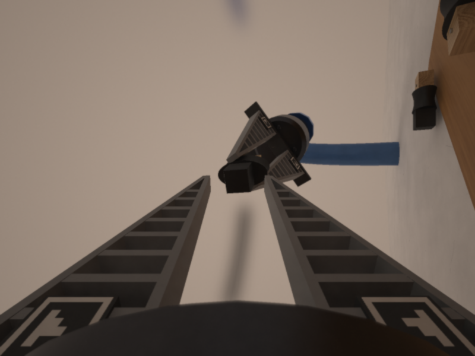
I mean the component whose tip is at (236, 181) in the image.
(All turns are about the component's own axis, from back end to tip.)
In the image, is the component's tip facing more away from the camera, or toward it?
Toward
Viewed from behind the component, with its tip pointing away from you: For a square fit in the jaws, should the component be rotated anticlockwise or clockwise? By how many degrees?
30° clockwise
